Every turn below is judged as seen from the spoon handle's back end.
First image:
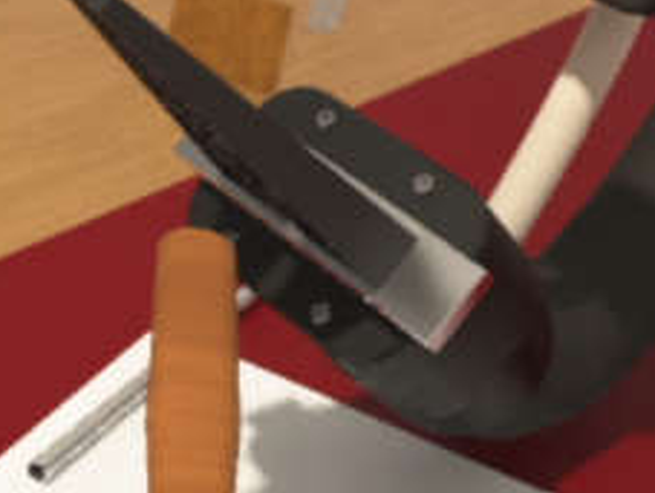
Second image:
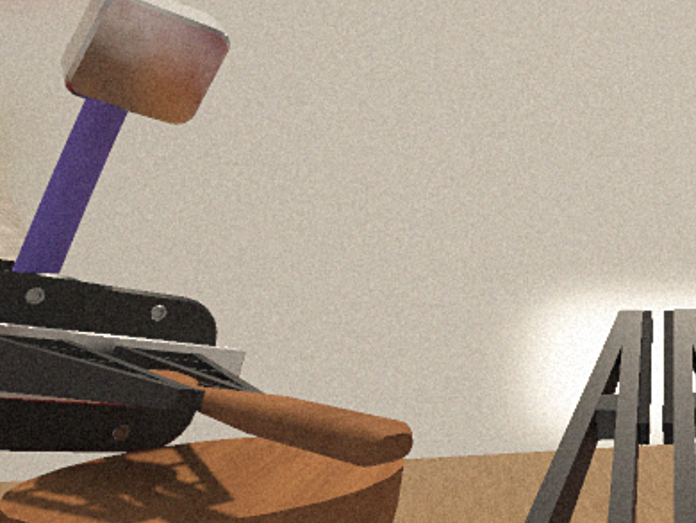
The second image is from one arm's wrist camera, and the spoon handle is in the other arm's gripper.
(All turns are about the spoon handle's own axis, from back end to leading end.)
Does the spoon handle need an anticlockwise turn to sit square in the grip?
Yes
